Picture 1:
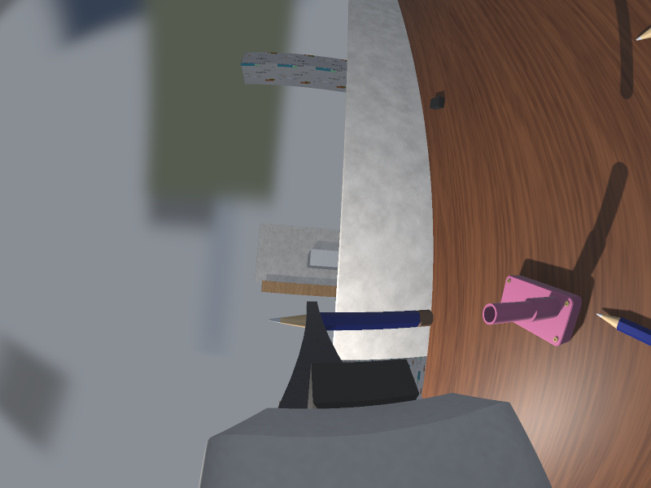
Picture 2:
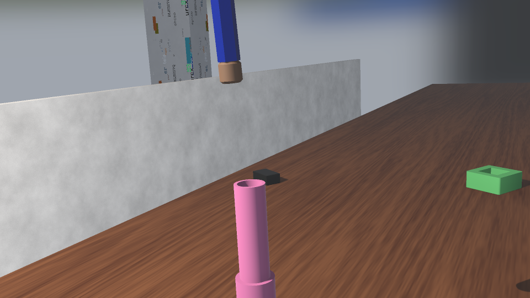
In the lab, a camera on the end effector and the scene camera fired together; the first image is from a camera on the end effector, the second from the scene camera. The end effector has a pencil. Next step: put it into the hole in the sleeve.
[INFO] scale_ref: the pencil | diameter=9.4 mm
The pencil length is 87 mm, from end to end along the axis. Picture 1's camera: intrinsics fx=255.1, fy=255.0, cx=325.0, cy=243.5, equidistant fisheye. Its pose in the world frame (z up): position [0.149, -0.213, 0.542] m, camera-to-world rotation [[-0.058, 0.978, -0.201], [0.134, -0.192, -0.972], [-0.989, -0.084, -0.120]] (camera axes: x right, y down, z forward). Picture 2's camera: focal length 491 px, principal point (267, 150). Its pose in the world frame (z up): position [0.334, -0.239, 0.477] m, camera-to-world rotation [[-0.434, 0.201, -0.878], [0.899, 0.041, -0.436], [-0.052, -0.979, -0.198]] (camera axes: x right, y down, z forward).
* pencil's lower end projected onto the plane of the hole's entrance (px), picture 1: (484, 314)
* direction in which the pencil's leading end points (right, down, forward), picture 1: [0.99, 0.04, 0.10]
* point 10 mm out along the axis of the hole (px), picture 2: (248, 160)
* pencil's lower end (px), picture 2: (231, 82)

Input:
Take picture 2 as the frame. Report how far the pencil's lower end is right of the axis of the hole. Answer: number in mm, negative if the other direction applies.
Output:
-4.7

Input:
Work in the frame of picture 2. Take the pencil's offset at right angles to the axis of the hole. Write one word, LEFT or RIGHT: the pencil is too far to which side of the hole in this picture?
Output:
LEFT
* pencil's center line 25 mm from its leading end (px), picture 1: (389, 320)
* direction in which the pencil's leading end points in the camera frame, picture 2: [0.10, 0.97, 0.22]
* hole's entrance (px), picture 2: (249, 183)

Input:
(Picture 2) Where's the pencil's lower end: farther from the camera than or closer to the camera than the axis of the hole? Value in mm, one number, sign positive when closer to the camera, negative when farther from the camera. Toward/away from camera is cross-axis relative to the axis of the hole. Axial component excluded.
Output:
-2.0

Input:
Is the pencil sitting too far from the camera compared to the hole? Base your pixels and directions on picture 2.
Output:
Yes

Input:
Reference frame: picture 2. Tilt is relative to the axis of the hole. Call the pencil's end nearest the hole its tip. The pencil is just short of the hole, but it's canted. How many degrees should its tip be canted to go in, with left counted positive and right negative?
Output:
+3°
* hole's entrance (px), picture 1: (489, 314)
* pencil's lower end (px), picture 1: (430, 317)
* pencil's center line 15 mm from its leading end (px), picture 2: (227, 45)
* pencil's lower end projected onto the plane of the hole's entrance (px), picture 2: (238, 182)
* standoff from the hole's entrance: 42.1 mm

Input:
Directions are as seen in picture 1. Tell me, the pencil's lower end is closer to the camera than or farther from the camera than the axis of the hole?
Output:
farther

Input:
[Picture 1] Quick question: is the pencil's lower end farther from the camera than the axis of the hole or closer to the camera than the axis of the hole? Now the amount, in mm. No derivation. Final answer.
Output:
5.1 mm farther
